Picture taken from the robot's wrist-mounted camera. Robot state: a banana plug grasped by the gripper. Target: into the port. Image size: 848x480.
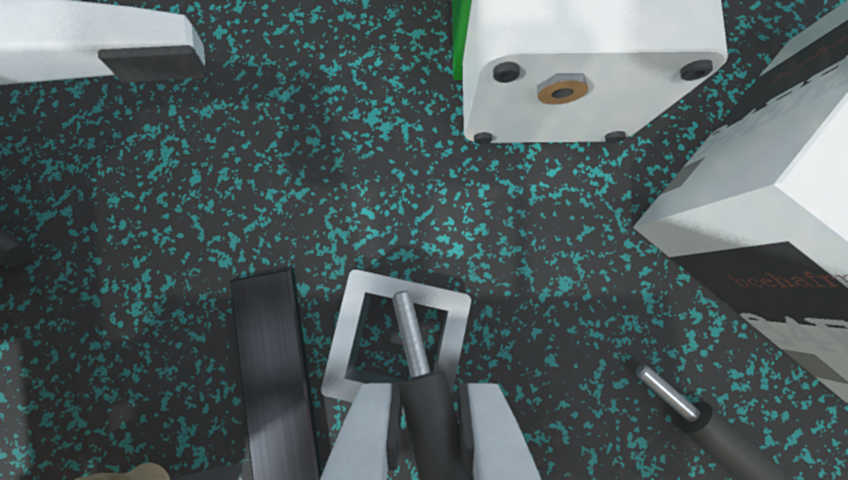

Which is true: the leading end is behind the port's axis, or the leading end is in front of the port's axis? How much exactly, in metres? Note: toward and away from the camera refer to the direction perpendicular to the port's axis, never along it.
0.0016 m behind
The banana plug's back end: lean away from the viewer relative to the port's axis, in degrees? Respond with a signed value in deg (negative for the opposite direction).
-7
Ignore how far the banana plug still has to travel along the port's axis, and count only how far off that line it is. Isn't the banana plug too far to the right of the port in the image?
No
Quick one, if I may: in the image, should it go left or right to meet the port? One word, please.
right
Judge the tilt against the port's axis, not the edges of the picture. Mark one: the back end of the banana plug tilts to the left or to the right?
right
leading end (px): (400, 292)
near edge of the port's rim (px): (564, 87)
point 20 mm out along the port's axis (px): (567, 184)
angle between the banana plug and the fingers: 49°
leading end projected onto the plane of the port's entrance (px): (401, 108)
